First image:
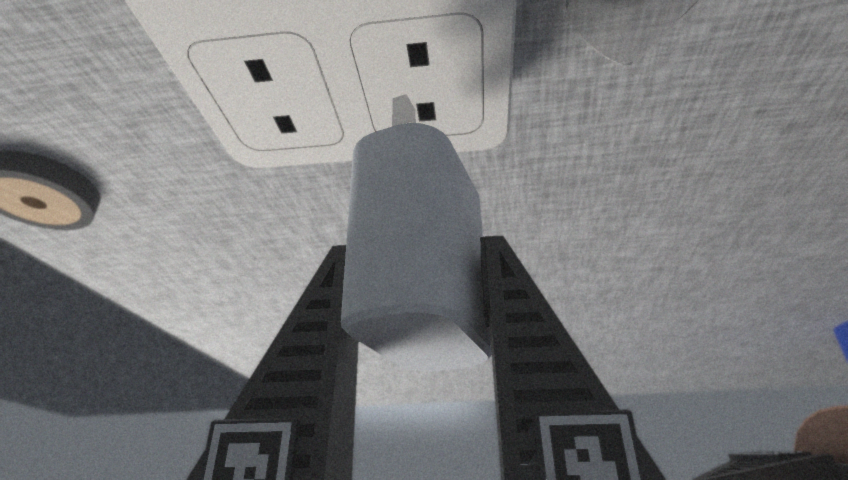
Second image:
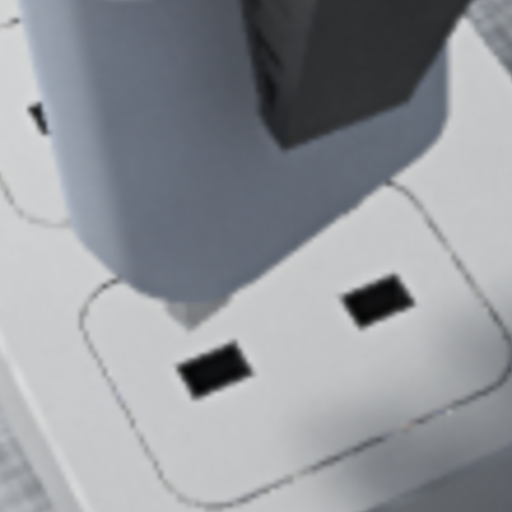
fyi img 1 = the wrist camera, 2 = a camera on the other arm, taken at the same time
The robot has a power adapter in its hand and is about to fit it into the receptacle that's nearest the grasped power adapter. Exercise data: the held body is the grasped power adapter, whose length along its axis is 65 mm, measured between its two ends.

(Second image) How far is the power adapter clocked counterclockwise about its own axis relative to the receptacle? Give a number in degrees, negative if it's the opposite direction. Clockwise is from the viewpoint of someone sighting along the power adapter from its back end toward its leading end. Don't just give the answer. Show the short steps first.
Across its leading end, its midline runs from (178, 324) to (361, 187)
Matched to the receptacle, that would run from (160, 302) to (380, 208)
So it's rolled about 16° counterclockwise
So: 16
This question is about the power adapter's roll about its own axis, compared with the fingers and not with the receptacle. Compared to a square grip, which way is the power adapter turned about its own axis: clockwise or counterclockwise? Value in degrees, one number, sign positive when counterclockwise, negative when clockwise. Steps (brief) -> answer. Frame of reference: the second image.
Across its leading end, its midline runs from (178, 324) to (361, 187)
Square in the fingers, that would run from (160, 302) to (380, 208)
So it's rolled about 16° counterclockwise
So: 16
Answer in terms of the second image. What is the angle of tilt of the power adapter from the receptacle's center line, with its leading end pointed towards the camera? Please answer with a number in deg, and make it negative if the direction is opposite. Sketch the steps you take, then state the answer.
Leading end at (272, 254)
30 mm back along its center line: (252, 80)
If it were straight, that would be at (255, 78)
The difference has a component of 2.5 px towards the camera
At about 7.13 px/mm, that's 2.5 / 7.13 = 0.4 mm
Its back end leans asin(0.4 / 30) = 1° that way, so its leading end points away from the camera
So: -1
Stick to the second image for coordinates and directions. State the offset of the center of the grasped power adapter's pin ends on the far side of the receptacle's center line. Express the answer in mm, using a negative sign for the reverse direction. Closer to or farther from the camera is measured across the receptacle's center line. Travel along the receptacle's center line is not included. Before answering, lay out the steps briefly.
The second image: leading end at (272, 254), receptacle at (297, 335)
The first image: leading end at (419, 128), receptacle at (422, 85)
Let g be the gap along the axis, d the offset away from the second image's camera, and s the offset to the right in the second image
s ≈ -2.1 mm
In the second image it looks 9.5 mm out along the axis: 0.59 g + 0.81 d + 0.01 s = 9.5
In the first image it looks 12.0 mm out along the axis: 0.67 g - 0.21 d - 0.72 s = 12.0
Solving: g = 15.7 mm, d = 0.3 mm
So: 0.3
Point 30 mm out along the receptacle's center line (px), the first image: (423, 162)
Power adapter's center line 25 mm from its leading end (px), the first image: (420, 200)
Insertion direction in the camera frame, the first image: [0.00, -0.86, 0.51]
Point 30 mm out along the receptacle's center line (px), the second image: (284, 176)
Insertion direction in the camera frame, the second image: [-0.01, 0.58, 0.81]
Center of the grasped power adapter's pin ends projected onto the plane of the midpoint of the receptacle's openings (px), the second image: (279, 334)
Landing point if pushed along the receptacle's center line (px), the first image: (419, 90)
